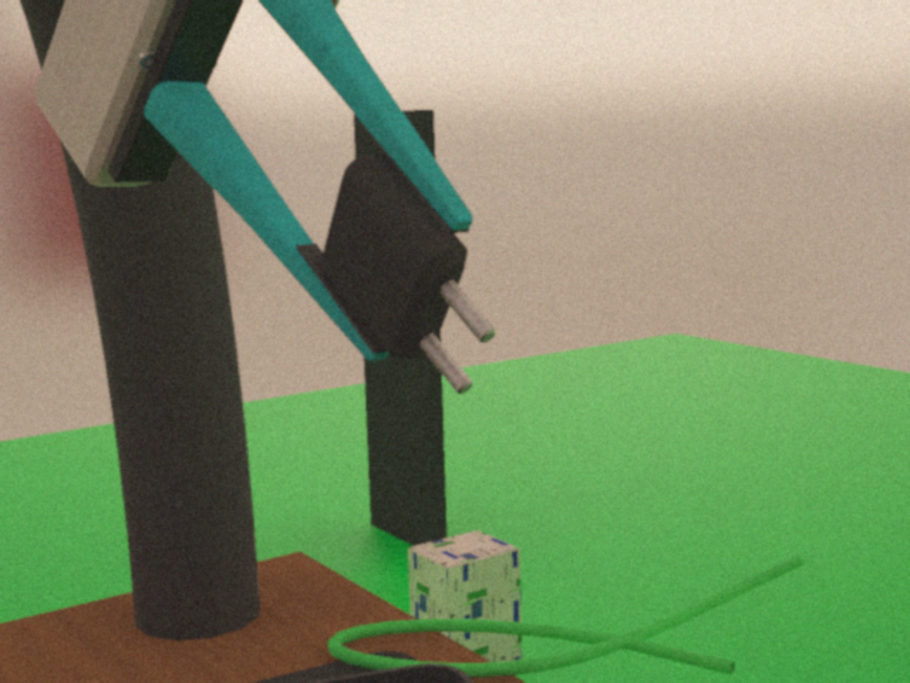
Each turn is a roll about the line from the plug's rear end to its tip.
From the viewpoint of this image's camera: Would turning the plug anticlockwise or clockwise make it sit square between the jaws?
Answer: Clockwise
